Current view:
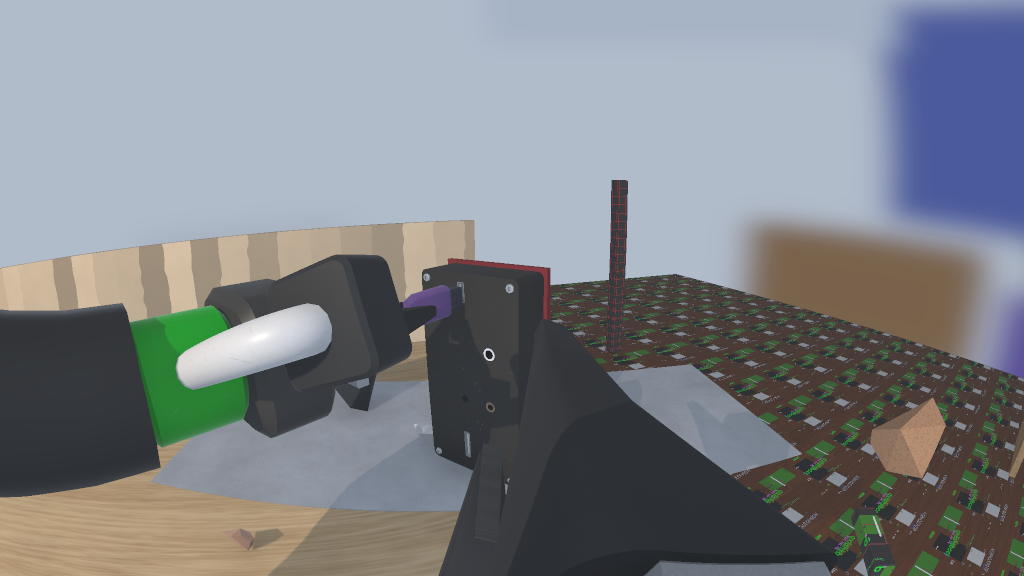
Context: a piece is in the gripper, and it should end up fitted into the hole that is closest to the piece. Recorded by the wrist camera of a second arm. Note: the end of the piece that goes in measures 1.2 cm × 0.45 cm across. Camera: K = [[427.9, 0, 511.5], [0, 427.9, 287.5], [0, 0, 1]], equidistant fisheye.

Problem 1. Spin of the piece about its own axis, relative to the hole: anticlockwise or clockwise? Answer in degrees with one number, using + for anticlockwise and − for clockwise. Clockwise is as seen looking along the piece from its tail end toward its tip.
0

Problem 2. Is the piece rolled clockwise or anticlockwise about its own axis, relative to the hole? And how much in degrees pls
0°

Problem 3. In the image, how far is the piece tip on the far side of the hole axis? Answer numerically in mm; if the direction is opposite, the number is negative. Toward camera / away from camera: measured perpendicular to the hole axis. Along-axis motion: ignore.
-0.3

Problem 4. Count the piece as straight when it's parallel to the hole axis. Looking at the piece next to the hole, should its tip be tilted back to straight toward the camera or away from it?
Its tip should be tilted back away from the camera.

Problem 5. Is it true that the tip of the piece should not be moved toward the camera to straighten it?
Yes

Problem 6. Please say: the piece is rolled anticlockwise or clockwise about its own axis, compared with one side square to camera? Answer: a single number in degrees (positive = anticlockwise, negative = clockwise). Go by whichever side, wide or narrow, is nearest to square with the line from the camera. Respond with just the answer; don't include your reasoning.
-20
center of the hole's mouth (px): (460, 292)
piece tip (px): (459, 295)
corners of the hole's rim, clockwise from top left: (457, 282), (463, 283), (463, 302), (458, 301)
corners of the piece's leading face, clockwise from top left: (456, 285), (461, 286), (463, 305), (458, 304)
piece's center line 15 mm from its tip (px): (442, 301)
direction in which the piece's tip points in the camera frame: [0.62, -0.22, 0.76]
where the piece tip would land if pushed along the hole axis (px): (461, 295)
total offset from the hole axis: 1.8 mm
